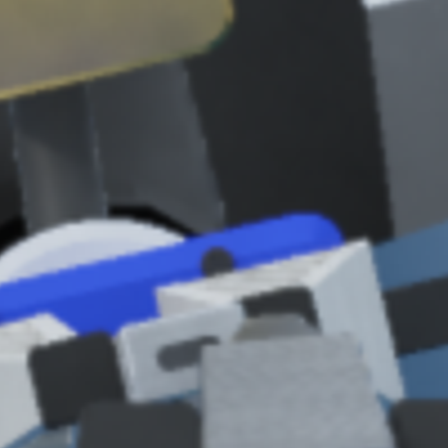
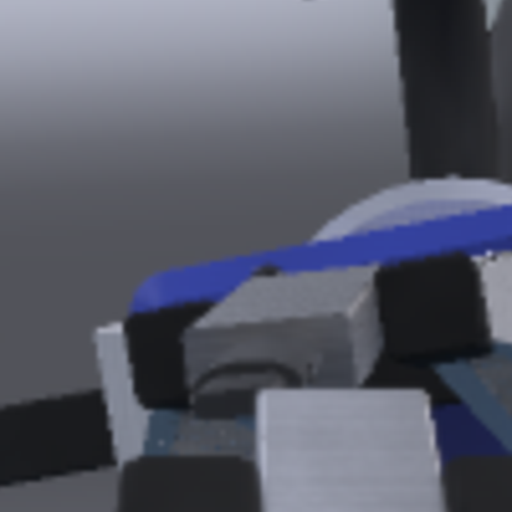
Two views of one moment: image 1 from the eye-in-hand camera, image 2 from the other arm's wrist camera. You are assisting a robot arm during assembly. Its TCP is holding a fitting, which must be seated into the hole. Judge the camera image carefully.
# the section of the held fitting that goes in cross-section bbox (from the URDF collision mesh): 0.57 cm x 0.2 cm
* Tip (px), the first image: (271, 326)
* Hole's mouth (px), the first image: (189, 353)
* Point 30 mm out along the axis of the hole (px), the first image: (219, 337)
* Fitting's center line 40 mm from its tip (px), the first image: (290, 432)
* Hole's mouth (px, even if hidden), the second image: (341, 439)
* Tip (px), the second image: (233, 404)
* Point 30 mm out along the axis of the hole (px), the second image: (327, 294)
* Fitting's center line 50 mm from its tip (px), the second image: (308, 319)
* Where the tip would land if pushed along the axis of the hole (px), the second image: (233, 432)
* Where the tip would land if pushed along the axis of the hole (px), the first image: (265, 329)
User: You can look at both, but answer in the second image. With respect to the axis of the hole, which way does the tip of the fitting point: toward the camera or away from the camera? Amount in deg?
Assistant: Toward, 12°
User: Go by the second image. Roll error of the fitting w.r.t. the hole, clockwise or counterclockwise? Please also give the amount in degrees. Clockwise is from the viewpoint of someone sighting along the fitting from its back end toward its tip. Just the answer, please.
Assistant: Clockwise, 7°
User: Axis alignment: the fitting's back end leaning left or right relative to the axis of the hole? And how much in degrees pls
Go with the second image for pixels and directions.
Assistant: Right, 6°
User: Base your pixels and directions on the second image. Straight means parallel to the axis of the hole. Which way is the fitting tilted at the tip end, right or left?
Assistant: Left
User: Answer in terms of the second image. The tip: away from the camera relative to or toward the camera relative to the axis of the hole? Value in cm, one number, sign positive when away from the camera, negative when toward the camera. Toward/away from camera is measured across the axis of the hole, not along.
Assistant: -0.08
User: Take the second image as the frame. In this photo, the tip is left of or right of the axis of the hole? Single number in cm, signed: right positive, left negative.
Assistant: -0.69
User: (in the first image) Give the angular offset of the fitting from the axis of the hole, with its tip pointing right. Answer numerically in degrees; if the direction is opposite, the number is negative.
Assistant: 4
